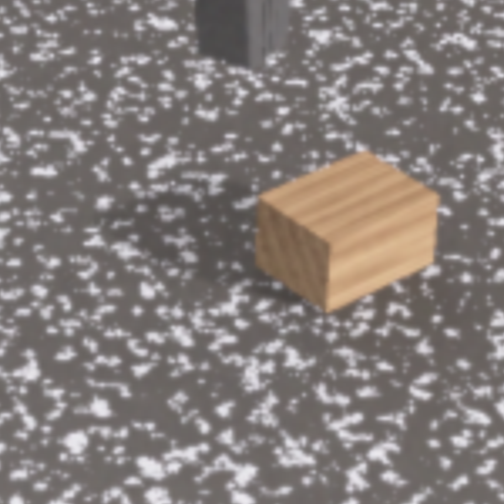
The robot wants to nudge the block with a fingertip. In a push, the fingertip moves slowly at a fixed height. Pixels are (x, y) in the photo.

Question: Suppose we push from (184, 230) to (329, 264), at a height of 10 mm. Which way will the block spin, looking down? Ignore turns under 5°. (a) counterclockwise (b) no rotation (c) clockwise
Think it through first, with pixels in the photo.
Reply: In the photo, it goes mostly right.
The center of mass is at (346, 229).
The push's line passes below the center of mass.
Pushing right, below the center of mass, turns it counterclockwise.
Answer: a
